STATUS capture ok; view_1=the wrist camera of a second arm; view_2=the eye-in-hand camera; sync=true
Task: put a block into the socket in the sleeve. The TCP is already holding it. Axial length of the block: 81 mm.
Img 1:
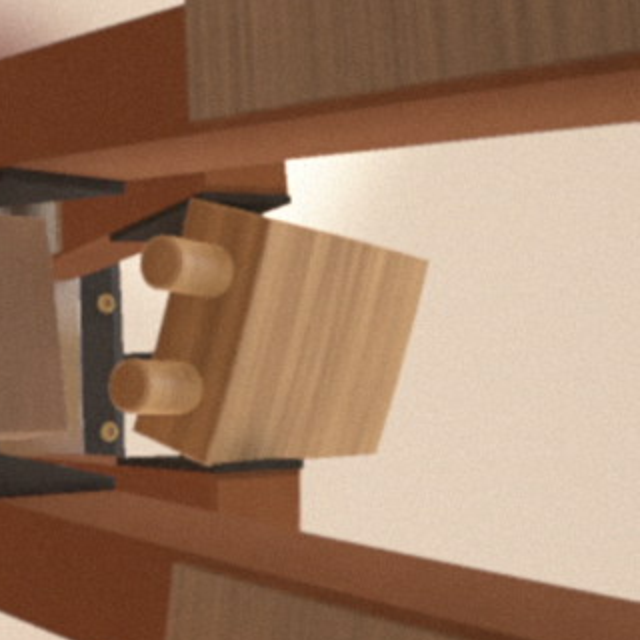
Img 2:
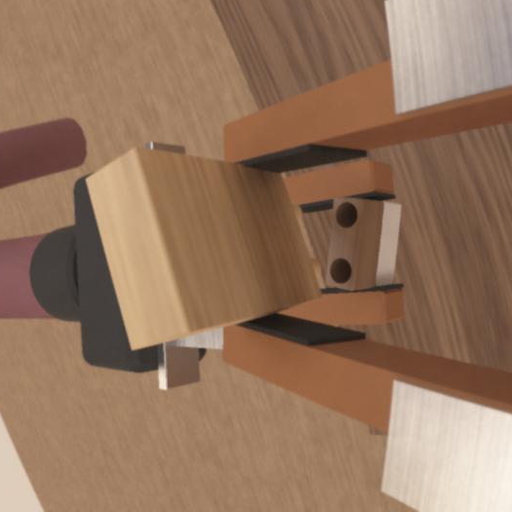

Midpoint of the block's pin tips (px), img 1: (143,324)
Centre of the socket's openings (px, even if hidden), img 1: (35,330)
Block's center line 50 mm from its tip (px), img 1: (301,339)
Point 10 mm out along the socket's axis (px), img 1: (86,331)
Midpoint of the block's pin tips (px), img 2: (301,241)
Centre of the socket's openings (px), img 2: (343,243)
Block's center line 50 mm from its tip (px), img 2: (216,245)
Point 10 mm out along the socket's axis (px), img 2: (328,243)
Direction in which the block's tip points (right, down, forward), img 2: [0.68, -0.01, 0.74]
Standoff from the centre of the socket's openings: 15.1 mm
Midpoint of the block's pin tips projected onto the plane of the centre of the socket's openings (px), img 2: (325,241)
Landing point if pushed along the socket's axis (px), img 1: (66,322)

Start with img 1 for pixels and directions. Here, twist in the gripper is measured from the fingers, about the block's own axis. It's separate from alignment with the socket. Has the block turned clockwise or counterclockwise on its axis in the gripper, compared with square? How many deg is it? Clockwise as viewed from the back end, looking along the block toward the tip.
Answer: Counterclockwise, 20 degrees

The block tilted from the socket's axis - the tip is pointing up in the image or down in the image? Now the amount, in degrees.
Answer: Up, 2 degrees

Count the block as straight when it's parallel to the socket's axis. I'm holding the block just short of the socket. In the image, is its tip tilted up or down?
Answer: Up

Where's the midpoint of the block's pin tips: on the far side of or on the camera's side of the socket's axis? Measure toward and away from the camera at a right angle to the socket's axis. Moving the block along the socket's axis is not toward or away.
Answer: Camera's side

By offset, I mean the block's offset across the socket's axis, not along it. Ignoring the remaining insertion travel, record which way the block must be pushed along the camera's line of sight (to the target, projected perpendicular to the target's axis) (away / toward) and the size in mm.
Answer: Away, 7.3 mm

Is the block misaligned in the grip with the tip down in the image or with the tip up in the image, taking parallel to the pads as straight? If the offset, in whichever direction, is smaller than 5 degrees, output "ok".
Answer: ok

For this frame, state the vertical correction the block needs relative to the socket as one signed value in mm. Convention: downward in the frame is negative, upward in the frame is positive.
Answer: -1.3 mm

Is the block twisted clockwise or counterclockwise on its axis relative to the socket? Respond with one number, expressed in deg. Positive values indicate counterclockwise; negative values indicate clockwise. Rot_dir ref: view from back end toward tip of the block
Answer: 27

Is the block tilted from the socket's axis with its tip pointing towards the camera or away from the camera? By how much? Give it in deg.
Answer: Towards, 10 degrees

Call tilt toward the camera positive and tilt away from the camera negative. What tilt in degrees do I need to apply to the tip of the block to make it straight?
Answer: -10°

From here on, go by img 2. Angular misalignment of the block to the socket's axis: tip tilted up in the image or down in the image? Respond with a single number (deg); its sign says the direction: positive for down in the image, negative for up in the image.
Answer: -1
